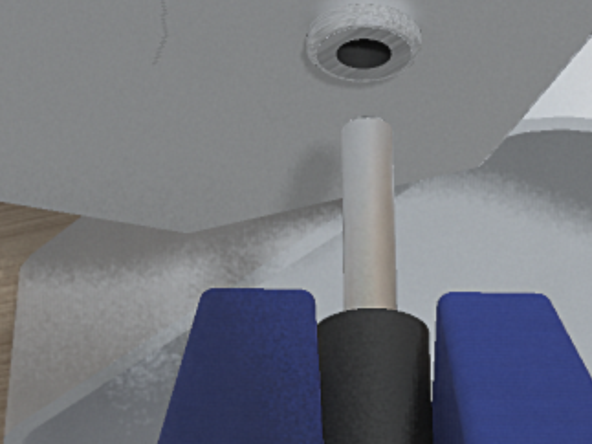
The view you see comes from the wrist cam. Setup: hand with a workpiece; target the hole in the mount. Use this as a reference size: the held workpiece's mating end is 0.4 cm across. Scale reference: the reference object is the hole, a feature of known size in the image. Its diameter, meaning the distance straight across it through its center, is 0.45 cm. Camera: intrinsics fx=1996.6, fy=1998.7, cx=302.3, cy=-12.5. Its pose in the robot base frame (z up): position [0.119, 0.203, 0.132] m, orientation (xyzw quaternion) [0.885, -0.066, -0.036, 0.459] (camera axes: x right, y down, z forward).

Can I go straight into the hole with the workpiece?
No. Shift the workpiece 1 mm further from the camera. Then slide it straight in.
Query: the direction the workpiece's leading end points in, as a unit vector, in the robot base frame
[0.00, 0.00, -1.00]
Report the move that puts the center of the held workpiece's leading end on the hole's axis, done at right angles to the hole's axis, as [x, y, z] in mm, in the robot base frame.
[-0.2, -0.7, 0.0]
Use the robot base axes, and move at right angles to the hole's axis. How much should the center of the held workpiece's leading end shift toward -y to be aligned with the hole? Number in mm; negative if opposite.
1
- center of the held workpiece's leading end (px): (367, 124)
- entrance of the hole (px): (363, 53)
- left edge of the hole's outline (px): (336, 54)
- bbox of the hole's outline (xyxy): [336, 38, 391, 68]
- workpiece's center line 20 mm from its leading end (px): (371, 359)
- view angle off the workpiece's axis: 58.7°
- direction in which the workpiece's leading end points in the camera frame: [0.00, -0.82, 0.58]
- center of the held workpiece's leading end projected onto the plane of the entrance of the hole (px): (365, 48)
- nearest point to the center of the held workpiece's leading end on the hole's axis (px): (365, 129)
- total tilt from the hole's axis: 0.0°
